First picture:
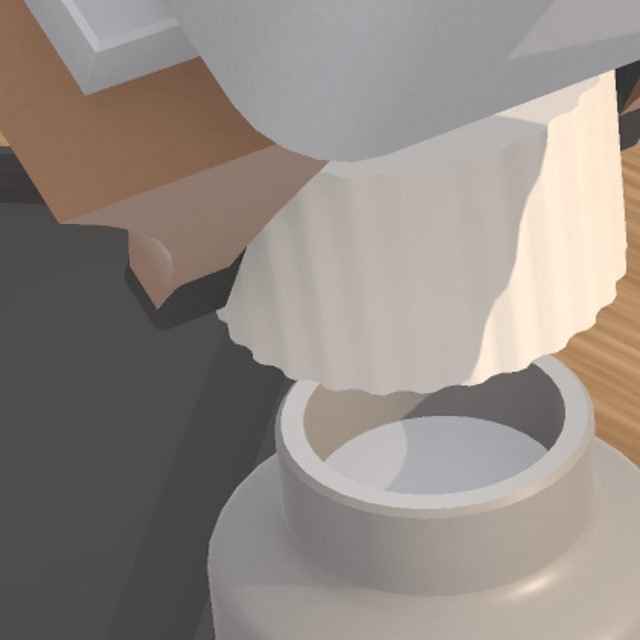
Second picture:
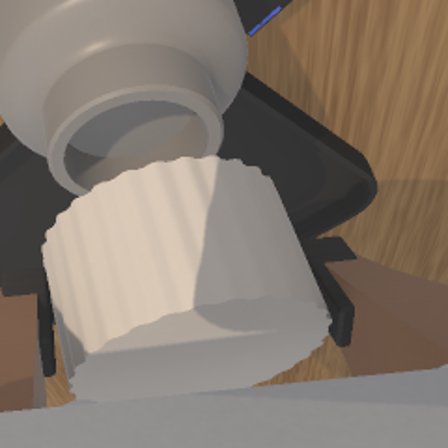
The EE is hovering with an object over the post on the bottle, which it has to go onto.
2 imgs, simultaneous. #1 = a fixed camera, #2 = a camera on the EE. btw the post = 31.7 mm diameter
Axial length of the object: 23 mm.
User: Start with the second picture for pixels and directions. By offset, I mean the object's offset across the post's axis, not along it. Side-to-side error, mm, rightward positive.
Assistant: 0.8 mm

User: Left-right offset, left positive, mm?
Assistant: -0.8 mm

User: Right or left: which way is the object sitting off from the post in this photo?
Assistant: right

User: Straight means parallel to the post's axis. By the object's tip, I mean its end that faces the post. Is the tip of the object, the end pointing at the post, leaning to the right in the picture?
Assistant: No
